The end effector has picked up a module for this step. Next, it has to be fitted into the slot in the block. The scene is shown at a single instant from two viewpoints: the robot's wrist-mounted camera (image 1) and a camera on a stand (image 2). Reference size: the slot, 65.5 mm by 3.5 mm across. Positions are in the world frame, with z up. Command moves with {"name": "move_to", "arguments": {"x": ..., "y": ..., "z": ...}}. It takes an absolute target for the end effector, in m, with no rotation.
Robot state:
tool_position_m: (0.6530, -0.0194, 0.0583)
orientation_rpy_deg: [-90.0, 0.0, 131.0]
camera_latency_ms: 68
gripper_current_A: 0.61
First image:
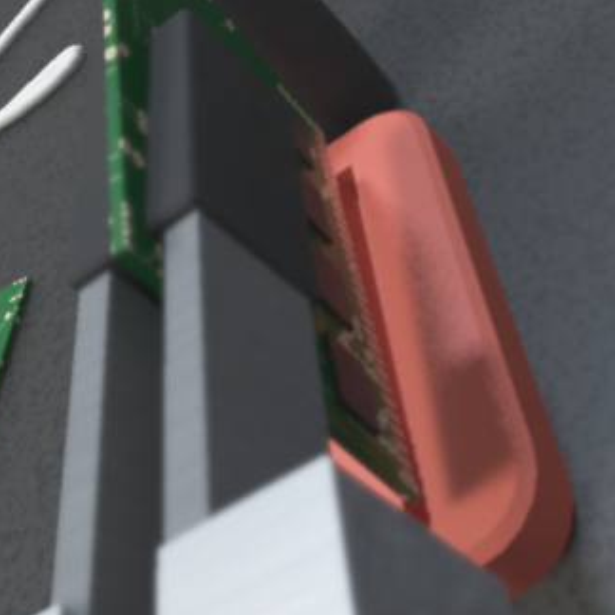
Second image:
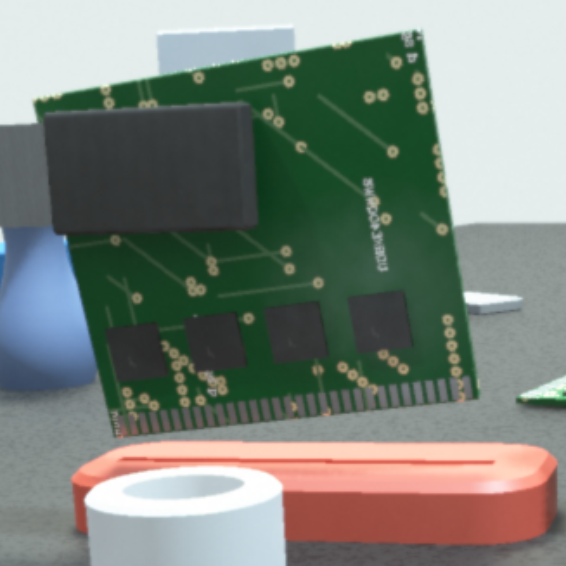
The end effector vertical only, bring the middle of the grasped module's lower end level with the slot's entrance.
{"name": "move_to", "arguments": {"x": 0.6530, "y": -0.0194, "z": 0.0506}}
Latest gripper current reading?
0.61 A
